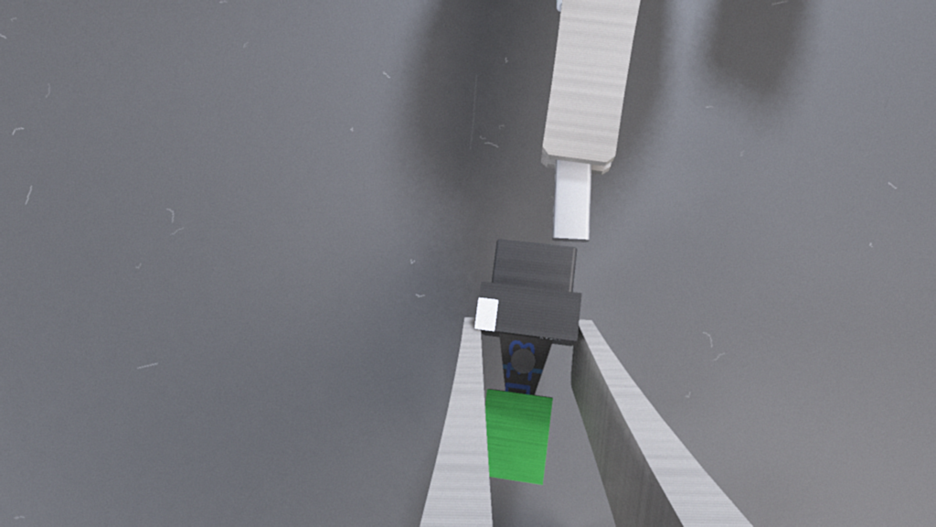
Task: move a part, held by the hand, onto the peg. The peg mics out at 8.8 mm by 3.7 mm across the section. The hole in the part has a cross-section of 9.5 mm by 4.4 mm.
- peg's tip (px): [570, 239]
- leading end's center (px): [536, 248]
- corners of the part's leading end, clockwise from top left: [496, 238], [577, 247], [574, 258], [500, 250]
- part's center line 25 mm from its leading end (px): [525, 352]
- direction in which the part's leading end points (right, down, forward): [0.13, -0.98, 0.17]
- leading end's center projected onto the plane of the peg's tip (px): [537, 237]
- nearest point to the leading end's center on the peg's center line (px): [570, 250]

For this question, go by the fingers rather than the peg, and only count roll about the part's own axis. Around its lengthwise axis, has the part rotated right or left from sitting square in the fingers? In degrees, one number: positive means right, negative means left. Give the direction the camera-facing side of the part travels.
-7.3

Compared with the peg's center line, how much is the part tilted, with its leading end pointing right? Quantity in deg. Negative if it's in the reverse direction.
3.7

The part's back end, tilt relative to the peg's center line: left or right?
left

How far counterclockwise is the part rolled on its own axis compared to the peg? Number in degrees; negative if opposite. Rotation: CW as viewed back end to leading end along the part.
2.3
